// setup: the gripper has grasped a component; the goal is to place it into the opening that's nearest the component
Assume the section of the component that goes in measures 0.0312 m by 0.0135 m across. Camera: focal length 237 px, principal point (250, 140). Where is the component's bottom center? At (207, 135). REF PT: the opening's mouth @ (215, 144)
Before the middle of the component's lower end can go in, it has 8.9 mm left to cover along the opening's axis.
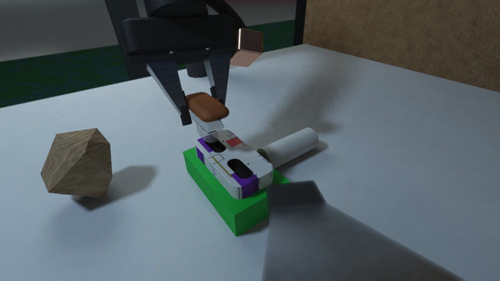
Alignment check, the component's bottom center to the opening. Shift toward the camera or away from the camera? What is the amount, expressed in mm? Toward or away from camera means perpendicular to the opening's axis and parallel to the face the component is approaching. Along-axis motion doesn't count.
5 mm toward
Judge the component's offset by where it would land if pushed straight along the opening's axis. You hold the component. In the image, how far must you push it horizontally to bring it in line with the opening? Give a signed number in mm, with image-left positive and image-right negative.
-6 mm
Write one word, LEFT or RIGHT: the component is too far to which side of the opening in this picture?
LEFT
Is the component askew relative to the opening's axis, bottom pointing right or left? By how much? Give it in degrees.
2° left
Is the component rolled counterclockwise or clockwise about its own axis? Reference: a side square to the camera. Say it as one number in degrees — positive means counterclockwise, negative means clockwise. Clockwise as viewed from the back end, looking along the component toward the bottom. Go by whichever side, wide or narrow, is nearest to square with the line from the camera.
24
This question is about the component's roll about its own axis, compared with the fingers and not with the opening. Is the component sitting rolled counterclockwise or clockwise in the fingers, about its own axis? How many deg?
8° counterclockwise
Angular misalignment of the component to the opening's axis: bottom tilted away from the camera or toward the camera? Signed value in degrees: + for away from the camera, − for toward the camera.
-1
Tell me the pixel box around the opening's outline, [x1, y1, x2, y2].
[204, 137, 225, 152]
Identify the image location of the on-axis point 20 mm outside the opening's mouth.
(212, 128)
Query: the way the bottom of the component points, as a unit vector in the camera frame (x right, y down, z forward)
[-0.01, 0.84, 0.55]
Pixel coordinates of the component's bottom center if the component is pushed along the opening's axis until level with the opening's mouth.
(208, 142)
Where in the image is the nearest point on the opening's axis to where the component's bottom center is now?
(214, 137)
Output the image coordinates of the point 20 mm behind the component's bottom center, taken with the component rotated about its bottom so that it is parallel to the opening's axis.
(205, 119)
